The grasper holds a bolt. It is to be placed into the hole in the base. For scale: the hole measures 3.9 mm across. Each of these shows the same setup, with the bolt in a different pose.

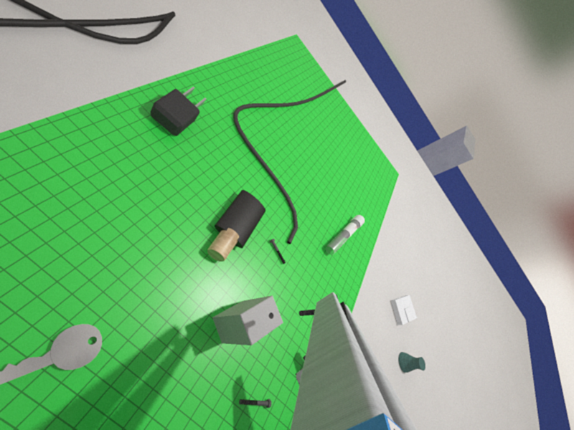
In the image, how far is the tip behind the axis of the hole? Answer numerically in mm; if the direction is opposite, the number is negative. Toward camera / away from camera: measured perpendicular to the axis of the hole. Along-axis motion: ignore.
0.0
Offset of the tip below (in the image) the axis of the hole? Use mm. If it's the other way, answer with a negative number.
0.0

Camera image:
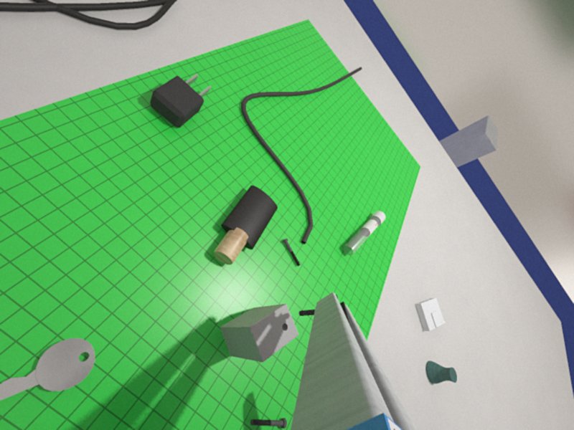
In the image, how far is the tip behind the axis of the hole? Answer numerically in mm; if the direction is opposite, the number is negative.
+5.5
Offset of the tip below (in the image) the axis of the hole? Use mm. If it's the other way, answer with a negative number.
-6.8

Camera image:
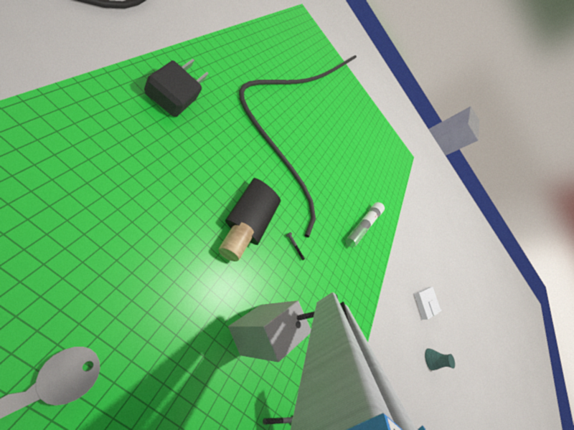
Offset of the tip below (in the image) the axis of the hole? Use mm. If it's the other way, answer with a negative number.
-3.4

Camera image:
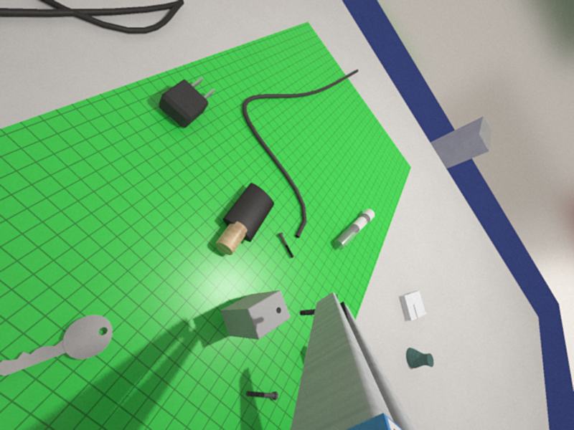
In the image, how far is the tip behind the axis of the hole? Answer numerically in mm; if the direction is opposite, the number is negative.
-1.5
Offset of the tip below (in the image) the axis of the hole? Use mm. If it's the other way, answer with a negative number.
+1.8

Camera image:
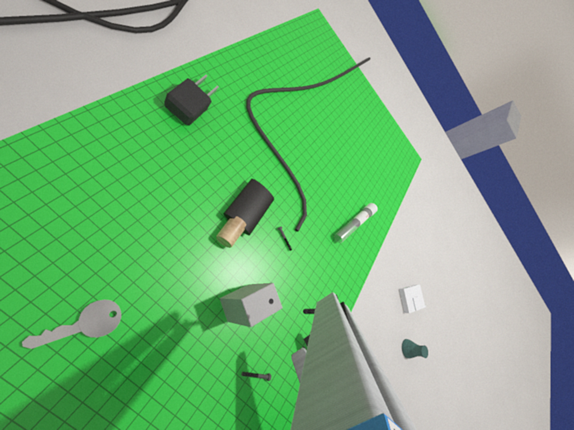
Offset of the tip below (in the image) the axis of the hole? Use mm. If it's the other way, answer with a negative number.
+4.5

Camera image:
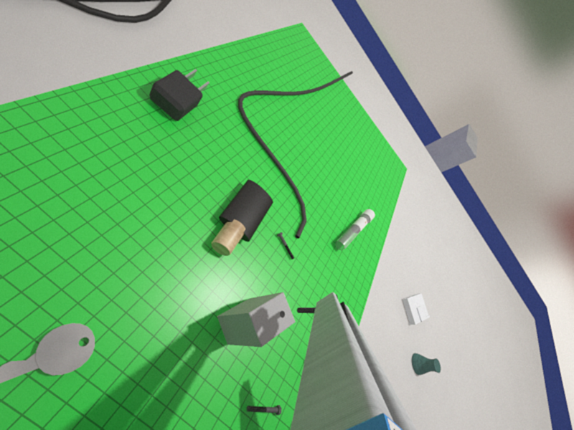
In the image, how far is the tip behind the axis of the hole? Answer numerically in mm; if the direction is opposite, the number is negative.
+3.2
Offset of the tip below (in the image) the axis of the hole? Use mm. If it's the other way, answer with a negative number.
-1.3

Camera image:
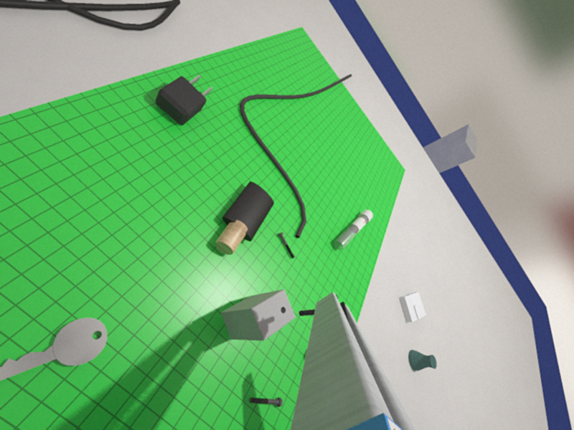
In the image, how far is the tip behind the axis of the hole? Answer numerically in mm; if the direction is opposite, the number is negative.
-0.7
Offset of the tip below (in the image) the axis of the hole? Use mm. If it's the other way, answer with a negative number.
+2.6

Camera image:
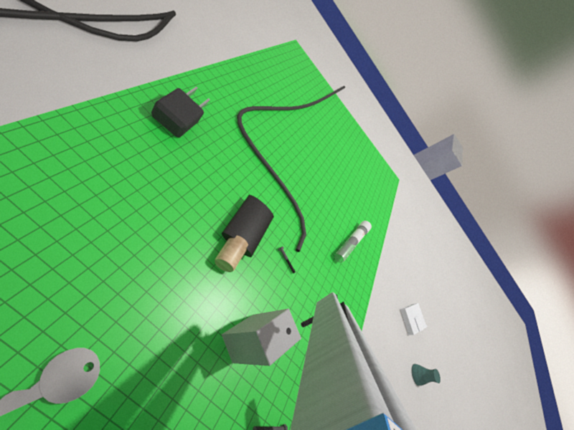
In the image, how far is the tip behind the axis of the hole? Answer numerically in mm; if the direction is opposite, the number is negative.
-1.5
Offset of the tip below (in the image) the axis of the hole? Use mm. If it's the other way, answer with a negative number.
-2.6
